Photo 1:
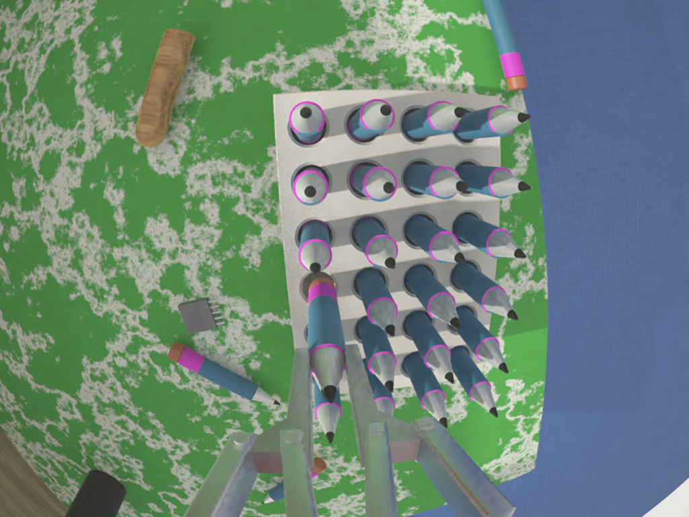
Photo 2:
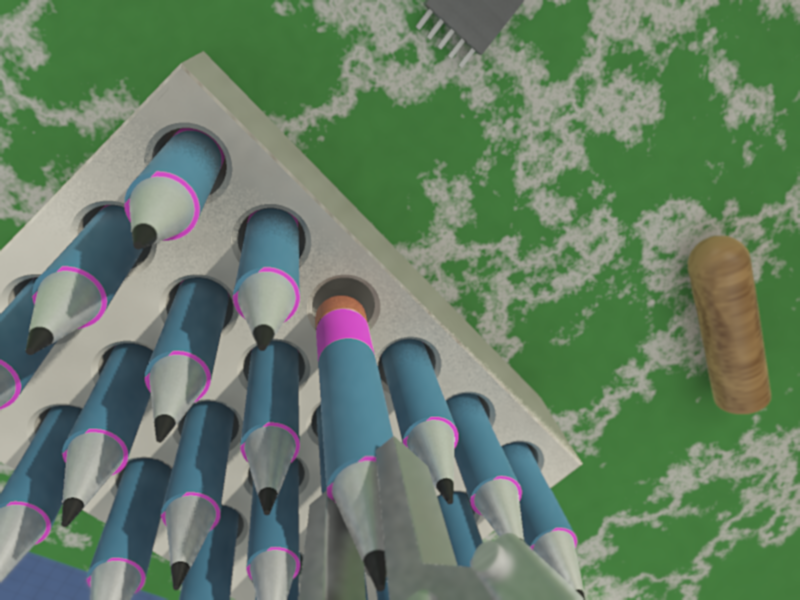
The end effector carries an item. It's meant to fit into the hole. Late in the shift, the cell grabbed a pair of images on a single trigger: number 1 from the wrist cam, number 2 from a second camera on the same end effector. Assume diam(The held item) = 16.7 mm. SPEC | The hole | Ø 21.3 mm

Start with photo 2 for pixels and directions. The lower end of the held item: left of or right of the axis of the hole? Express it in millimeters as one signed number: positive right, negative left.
-1.7
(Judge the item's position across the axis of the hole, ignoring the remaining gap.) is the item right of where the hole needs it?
no
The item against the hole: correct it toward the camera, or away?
toward the camera
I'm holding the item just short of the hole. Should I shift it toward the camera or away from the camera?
I should shift it toward the camera.
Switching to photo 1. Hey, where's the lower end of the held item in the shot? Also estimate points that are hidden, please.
[322, 289]
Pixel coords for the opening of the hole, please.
[318, 288]
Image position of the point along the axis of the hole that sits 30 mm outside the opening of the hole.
[319, 307]
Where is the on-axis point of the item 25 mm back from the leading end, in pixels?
[323, 305]
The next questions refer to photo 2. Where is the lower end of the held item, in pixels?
[340, 317]
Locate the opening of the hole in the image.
[343, 308]
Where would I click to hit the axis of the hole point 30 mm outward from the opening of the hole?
[351, 352]
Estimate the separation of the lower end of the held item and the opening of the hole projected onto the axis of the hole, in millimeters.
3.4
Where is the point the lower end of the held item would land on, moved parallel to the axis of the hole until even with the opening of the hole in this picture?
[339, 313]
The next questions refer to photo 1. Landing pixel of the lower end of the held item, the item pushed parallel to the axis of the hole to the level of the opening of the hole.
[322, 287]
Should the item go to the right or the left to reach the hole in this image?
The left
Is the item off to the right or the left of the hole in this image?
The right
